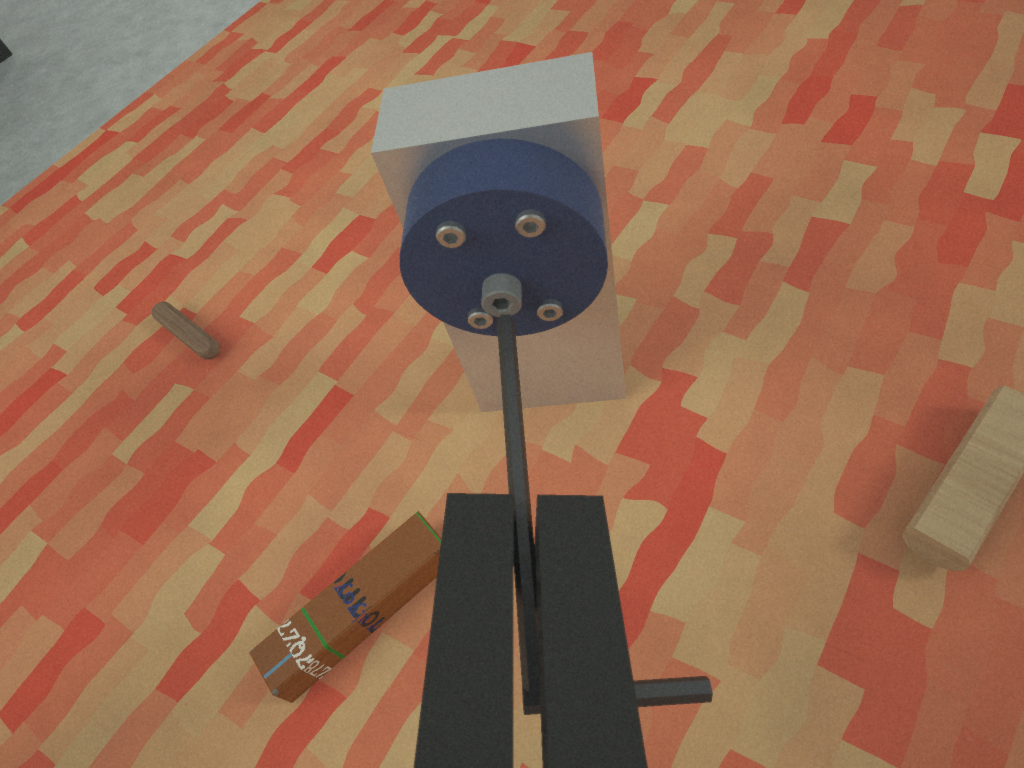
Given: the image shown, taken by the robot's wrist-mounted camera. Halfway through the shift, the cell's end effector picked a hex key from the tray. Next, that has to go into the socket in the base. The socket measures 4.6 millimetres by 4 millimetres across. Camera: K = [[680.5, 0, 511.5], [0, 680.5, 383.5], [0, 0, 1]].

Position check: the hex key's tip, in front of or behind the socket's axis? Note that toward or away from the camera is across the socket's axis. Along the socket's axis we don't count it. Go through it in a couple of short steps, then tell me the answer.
Leading end at [505, 318], socket at [501, 305]
Gap along the axis ≈ 6.3 mm
Pushed straight in, it lands at [505, 298]
Its miss has a component of 7.2 px toward the viewer
Scale that way ≈ 2.78 px/mm
Offset = 7.2 / 2.78 = 2.6 mm
Answer: In front
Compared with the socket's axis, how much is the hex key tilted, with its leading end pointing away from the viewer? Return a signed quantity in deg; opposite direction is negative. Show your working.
If it were straight, the hex key would be seen about 50° from end-on
It's seen about 49° from end-on
Its rear end leans 50 - 49 = 1° toward the viewer, so its leading end points away from the viewer
Answer: +1
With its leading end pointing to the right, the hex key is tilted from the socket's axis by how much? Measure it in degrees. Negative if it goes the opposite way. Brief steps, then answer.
Leading end at [505, 318]
50 mm back along its center line: [521, 518]
If it were straight, that would be at [501, 520]
The difference has a component of 19.6 px to the right
At about 5.25 px/mm, that's 19.6 / 5.25 = 3.7 mm
Its rear end leans asin(3.7 / 50) = 4° that way, so its leading end points to the left
Answer: -4
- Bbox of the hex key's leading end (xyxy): [497, 313, 513, 323]
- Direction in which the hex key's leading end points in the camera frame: [-0.07, -0.81, 0.58]
